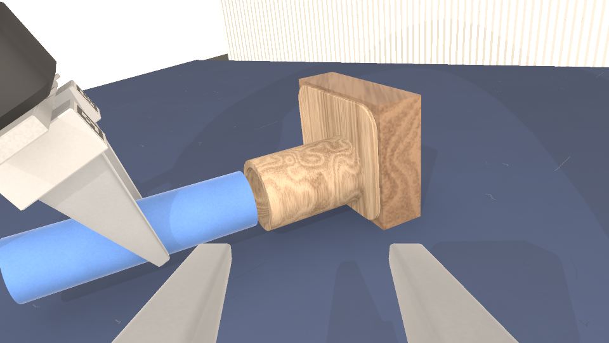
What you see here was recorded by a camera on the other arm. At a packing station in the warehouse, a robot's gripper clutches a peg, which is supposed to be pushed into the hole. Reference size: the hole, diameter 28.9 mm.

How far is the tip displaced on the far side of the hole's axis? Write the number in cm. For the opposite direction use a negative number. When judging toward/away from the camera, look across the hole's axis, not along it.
-0.02

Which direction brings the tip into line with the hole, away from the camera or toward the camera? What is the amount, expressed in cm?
Away, 0.02 cm

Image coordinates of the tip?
(246, 198)

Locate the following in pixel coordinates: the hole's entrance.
(257, 195)

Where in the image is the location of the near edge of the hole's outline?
(265, 193)

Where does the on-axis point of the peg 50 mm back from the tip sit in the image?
(140, 231)

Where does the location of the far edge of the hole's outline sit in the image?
(250, 197)

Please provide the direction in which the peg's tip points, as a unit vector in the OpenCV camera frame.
[0.89, -0.27, 0.36]

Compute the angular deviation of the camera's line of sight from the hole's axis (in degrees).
75°

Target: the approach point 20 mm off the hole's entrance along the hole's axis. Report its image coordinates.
(217, 208)

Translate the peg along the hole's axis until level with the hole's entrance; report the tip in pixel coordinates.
(257, 195)
